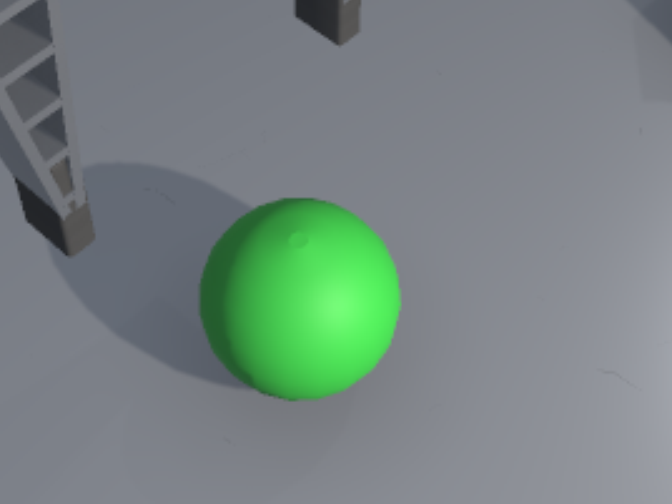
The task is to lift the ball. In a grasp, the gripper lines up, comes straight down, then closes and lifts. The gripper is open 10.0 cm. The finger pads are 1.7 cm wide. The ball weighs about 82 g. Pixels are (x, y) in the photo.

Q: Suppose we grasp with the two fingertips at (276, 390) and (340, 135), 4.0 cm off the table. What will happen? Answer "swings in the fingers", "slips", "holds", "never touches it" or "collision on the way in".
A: holds
